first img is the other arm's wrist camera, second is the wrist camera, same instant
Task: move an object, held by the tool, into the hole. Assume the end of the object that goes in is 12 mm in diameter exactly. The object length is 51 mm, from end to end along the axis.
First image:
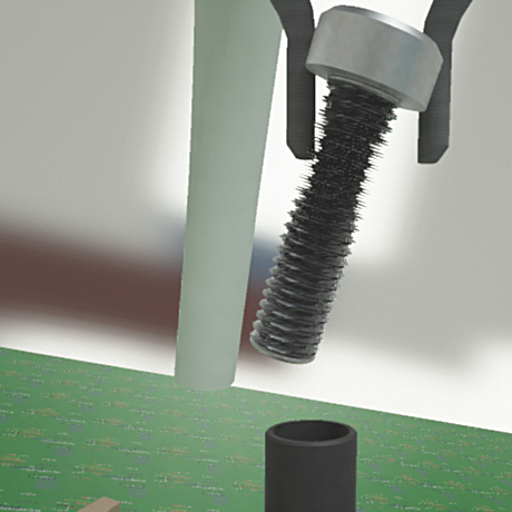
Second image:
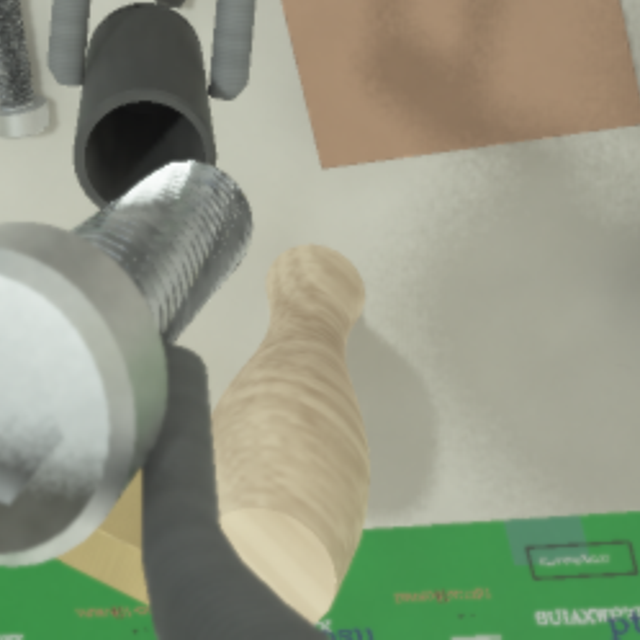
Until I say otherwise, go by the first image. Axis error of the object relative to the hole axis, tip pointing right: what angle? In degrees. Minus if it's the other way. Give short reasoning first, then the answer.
Tip at [282, 349]
50 mm back along its center line: [383, 35]
If it were straight, that would be at [284, 41]
The difference has a component of 94.0 px right
At about 6.58 px/mm, that's 94.0 / 6.58 = 14.3 mm
Its tail end leans asin(14.3 / 50) = 17° that way, so its tip points left
Final answer: -17
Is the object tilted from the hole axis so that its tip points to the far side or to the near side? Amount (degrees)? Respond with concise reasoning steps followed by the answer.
If it were straight, the object would be seen about 83° from end-on
It's seen about 70° from end-on
Its tail end leans 83 - 70 = 13° to the near side, so its tip points to the far side
Final answer: Far side, 13°
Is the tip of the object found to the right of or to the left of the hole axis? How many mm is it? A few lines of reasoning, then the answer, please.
Tip at [282, 349], hole at [311, 430]
Gap along the axis ≈ 13.9 mm
Pushed straight in, it lands at [281, 429]
Its miss has a component of 29.4 px left
Scale that way ≈ 5.84 px/mm
Offset = 29.4 / 5.84 = 5.0 mm
Final answer: Left, 5.0 mm
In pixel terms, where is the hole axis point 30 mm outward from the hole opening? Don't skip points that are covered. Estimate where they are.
[313, 254]
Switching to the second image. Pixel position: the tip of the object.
[196, 219]
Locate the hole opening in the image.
[144, 158]
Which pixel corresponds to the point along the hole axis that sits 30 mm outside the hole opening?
[144, 304]
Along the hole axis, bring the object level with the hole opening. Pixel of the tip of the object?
[190, 160]
